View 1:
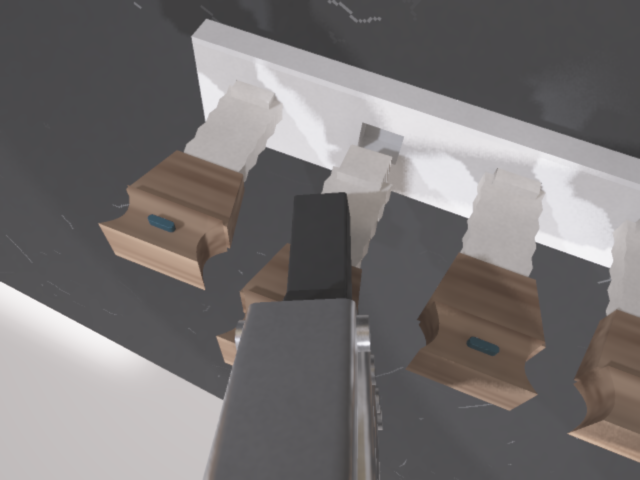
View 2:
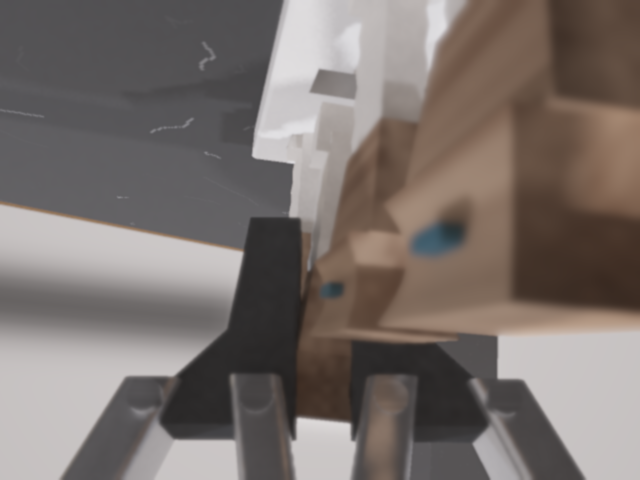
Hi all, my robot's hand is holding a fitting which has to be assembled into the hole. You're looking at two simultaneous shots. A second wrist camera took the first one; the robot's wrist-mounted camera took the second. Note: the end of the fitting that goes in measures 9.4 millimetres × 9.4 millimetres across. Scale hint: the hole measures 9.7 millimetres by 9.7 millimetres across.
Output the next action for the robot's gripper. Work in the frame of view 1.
Swing the fitting's tail end 2.4 degrees farther from the camera, pivoting on its tip. Twist it 3.4 degrees clockwise, as seen from its tail end. Shift the fitting 1.2 mm closer to the camera. Then push it straight in.

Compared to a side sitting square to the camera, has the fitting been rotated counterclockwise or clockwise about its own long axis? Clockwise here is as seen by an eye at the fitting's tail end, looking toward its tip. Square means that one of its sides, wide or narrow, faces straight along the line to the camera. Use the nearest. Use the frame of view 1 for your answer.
counterclockwise

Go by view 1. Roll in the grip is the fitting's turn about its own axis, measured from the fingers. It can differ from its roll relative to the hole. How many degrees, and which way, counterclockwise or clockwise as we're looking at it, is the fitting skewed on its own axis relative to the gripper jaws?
8.0 degrees clockwise

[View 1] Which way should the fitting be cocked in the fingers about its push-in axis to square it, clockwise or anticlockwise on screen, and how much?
anticlockwise, 8.0°
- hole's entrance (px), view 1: (379, 144)
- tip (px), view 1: (369, 164)
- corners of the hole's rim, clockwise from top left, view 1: (362, 122), (404, 136), (395, 165), (356, 151)
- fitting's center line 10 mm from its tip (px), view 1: (354, 196)
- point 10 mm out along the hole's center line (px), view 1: (365, 176)
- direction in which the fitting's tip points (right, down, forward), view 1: [0.36, -0.76, 0.54]
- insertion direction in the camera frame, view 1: [0.36, -0.78, 0.51]
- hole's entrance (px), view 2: (340, 85)
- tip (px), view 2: (344, 116)
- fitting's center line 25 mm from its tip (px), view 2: (328, 254)
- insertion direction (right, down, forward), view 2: [0.07, -0.98, 0.20]
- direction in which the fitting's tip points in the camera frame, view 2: [0.12, -0.97, 0.20]
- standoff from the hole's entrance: 5.6 mm
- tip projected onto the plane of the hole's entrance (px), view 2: (346, 87)
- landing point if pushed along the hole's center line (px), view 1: (377, 147)

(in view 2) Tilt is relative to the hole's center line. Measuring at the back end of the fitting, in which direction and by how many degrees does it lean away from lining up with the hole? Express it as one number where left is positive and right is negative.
+2.6°

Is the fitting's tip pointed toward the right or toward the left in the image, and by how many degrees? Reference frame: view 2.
Toward the right, 2.6°

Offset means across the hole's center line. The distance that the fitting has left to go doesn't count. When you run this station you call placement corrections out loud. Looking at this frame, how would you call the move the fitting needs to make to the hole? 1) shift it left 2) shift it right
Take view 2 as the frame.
1

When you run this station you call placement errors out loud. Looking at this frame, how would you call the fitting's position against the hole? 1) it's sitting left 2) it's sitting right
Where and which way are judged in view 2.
2
